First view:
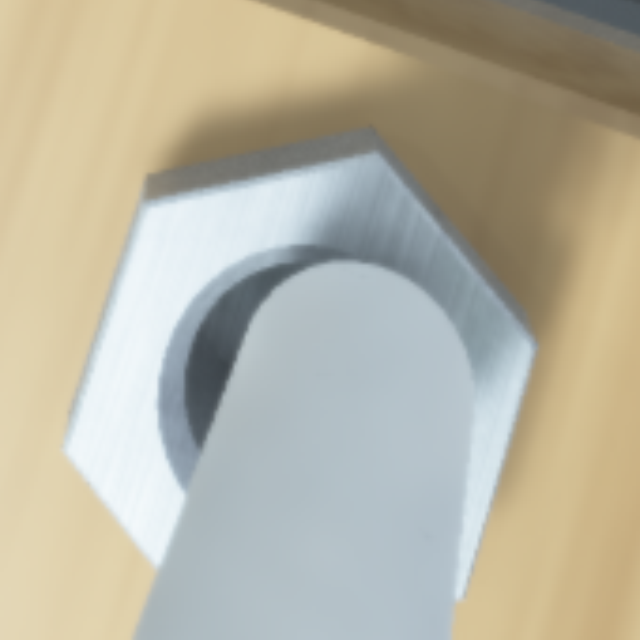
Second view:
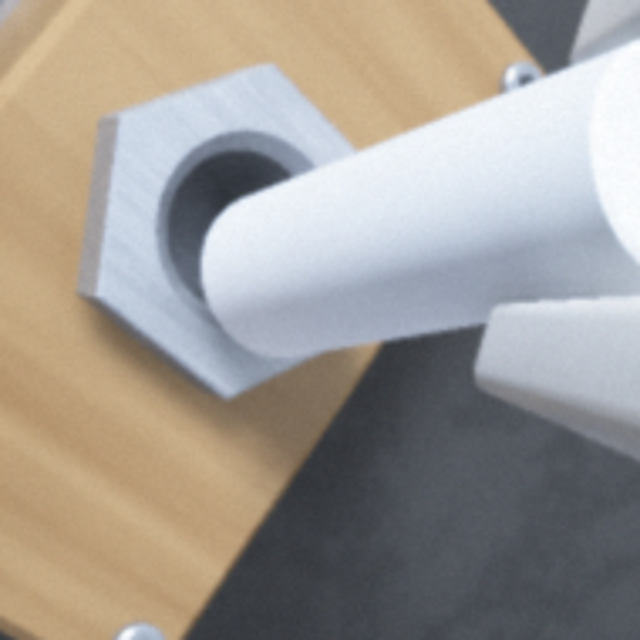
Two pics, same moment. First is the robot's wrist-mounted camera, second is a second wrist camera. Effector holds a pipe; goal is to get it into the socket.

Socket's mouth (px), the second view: (251, 233)
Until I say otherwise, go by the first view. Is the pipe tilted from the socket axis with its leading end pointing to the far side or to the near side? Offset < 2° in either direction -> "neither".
neither
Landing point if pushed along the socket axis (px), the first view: (352, 363)
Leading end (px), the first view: (355, 387)
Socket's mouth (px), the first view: (301, 400)
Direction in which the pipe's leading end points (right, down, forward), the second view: [-0.62, 0.06, 0.79]
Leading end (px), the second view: (276, 276)
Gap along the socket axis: 3.8 mm
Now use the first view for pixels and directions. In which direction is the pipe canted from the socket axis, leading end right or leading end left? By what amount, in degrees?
Right, 11°
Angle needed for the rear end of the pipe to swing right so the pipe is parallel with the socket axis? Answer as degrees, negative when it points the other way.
11
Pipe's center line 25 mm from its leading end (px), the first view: (306, 597)
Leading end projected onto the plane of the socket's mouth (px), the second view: (260, 274)
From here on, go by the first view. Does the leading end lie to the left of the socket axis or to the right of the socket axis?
Right
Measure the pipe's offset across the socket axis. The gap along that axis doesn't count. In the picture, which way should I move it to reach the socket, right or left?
left
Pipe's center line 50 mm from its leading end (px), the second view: (604, 183)
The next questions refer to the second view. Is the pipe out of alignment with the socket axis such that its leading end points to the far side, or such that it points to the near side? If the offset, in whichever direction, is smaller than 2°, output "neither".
neither
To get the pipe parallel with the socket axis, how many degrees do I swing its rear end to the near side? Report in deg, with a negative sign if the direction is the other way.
1
